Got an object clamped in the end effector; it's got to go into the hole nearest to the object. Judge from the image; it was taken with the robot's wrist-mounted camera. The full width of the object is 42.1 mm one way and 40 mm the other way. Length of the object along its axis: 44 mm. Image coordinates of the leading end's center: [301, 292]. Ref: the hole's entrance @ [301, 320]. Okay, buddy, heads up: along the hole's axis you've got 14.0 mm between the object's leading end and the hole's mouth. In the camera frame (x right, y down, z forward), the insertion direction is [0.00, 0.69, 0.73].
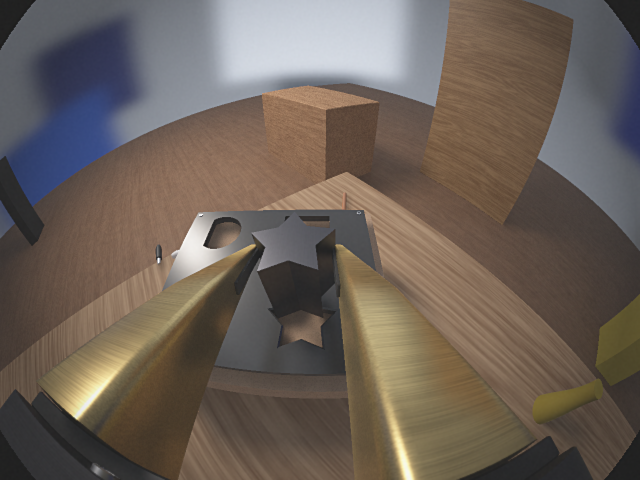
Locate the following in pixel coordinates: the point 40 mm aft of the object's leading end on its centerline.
[291, 246]

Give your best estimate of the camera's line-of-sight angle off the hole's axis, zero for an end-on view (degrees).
24°

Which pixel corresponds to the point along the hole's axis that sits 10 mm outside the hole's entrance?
[300, 313]

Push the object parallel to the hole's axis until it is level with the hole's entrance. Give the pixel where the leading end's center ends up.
[303, 303]

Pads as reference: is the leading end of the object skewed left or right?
right

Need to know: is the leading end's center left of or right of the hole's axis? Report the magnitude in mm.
right, 2.5 mm

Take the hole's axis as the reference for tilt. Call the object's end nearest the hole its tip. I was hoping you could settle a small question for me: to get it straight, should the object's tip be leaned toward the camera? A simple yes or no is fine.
No

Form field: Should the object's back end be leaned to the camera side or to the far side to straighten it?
The back end should be leaned 3° to the camera side.

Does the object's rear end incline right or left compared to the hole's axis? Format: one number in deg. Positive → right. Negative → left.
-3

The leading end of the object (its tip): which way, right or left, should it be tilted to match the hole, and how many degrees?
Left, 3°

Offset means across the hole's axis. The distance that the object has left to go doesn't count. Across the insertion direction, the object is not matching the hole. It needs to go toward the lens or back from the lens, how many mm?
Toward the lens, 12.1 mm.

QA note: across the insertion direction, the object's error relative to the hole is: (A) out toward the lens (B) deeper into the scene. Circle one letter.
B

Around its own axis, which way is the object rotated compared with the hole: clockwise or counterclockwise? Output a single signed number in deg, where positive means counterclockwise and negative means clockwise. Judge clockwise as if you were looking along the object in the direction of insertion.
0

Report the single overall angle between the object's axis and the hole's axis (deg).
4°
